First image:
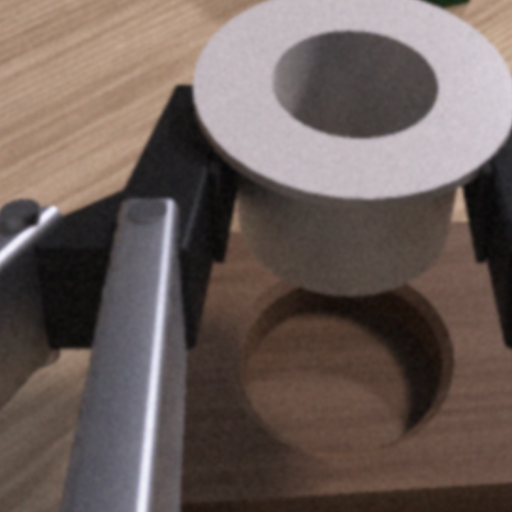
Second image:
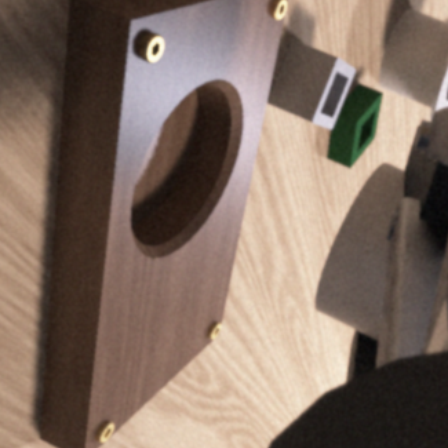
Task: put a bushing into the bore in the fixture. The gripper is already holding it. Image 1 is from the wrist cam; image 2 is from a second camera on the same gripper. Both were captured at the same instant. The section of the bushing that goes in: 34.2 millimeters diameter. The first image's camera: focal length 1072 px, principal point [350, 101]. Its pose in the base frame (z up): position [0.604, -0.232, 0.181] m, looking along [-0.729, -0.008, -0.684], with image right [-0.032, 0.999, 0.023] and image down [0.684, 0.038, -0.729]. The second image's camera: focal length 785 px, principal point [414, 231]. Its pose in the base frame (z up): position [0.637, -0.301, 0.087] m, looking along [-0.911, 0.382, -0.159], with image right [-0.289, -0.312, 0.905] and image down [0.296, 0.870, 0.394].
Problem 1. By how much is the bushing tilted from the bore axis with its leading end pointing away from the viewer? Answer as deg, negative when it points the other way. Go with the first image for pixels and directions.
-2
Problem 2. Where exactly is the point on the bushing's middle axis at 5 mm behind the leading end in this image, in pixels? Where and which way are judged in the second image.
[375, 247]
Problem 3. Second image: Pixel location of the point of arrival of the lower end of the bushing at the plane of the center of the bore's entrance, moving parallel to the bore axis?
[196, 167]
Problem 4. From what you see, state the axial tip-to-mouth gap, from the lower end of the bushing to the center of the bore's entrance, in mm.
38.2 mm
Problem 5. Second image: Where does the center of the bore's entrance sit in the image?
[192, 170]
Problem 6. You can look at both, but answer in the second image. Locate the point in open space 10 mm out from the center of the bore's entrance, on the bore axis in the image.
[232, 188]
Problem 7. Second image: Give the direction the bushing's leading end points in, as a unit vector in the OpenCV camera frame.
[-0.90, -0.42, 0.12]
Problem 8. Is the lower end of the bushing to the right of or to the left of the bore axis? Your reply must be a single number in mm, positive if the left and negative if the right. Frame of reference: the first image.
+0.3
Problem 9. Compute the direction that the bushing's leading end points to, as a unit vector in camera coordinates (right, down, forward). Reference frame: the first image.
[-0.06, 0.75, 0.66]
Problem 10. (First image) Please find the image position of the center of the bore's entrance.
[342, 354]
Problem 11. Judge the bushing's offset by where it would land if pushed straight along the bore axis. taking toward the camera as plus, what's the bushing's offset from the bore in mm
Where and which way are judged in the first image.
-1.5 mm
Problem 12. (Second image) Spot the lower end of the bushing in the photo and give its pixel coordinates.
[353, 237]
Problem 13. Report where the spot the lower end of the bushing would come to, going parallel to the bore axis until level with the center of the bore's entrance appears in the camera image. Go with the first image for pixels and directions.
[340, 347]
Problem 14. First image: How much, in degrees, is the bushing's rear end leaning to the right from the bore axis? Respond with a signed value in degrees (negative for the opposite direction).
+2
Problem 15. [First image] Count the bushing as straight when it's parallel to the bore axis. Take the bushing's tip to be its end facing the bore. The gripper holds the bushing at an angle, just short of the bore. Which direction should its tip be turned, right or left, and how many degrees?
Right, 2 degrees
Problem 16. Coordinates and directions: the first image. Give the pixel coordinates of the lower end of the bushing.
[344, 211]
